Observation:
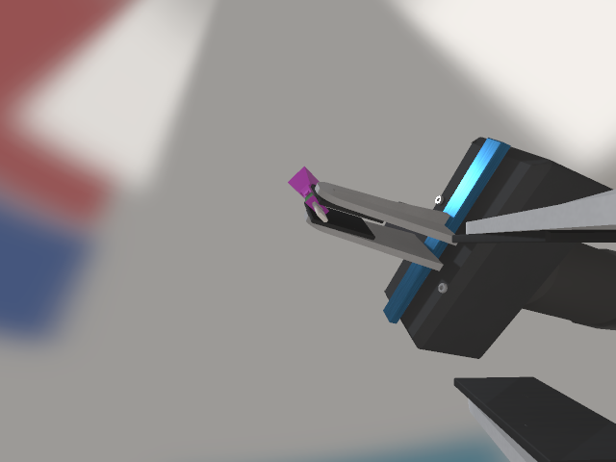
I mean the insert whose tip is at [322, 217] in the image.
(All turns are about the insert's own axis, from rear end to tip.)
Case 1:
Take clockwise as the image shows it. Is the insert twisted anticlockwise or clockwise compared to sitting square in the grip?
Clockwise
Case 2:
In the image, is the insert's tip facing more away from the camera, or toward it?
Toward
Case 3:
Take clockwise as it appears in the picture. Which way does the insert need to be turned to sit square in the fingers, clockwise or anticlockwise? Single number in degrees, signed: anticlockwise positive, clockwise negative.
26
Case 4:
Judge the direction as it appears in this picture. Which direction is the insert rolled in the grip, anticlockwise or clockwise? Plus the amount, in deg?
26° clockwise
